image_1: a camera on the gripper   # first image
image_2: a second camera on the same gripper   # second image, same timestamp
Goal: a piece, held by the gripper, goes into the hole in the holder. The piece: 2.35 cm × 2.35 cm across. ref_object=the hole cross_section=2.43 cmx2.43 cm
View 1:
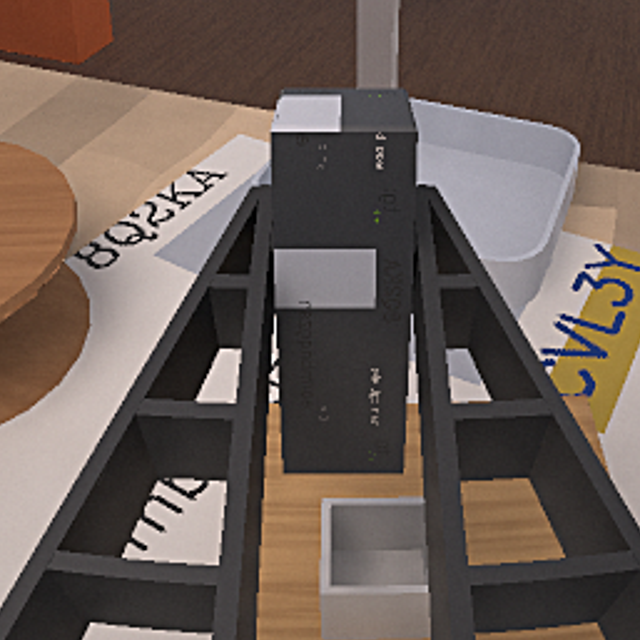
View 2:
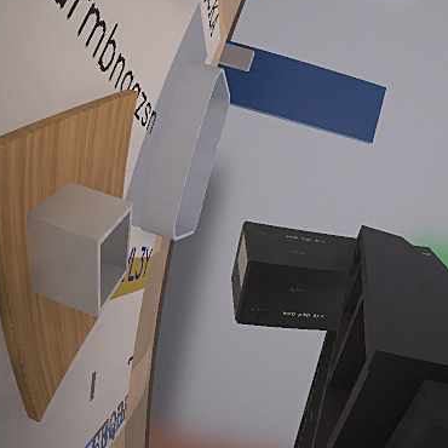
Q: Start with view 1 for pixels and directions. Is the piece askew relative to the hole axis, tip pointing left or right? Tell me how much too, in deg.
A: Right, 0.3°
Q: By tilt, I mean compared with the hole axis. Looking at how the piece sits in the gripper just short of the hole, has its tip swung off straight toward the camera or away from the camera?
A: Its tip has swung 11.2° toward the camera.
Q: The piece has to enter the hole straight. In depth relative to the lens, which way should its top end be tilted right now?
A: Toward the lens
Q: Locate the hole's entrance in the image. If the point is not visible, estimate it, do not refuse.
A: (380, 544)
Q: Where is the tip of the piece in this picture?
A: (343, 440)
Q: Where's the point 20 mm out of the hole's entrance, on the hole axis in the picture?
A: (383, 498)
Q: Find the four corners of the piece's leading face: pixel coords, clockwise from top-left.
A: (293, 408), (393, 409), (399, 474), (287, 474)
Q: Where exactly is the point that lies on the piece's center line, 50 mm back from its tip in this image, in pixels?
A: (343, 225)
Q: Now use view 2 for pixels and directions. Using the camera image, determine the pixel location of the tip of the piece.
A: (238, 270)
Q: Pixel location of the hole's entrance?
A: (114, 258)
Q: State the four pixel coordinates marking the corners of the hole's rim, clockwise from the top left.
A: (130, 210), (126, 269), (100, 308), (100, 244)
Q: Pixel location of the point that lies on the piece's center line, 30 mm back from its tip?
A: (327, 281)
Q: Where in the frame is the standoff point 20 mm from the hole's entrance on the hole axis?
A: (170, 276)
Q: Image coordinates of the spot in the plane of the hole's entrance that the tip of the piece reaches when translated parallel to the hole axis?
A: (116, 234)
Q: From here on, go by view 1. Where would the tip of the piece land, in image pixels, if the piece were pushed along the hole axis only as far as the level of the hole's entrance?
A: (343, 544)
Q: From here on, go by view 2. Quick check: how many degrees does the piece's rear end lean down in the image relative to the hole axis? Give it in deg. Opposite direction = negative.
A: -6.3
